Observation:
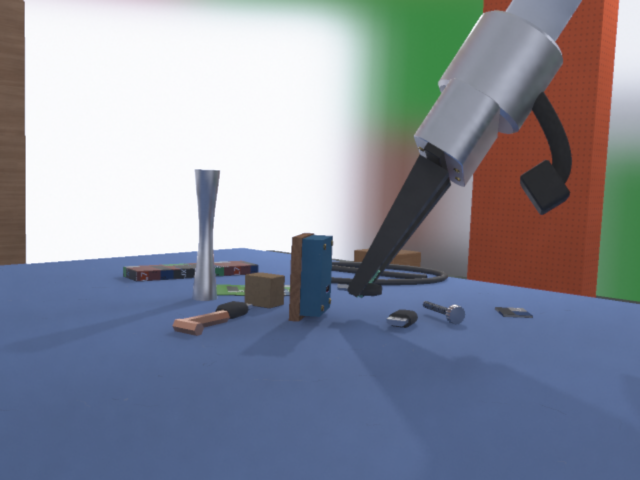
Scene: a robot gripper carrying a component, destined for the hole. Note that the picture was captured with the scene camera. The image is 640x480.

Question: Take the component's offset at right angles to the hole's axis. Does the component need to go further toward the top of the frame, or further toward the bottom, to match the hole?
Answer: Further toward the bottom
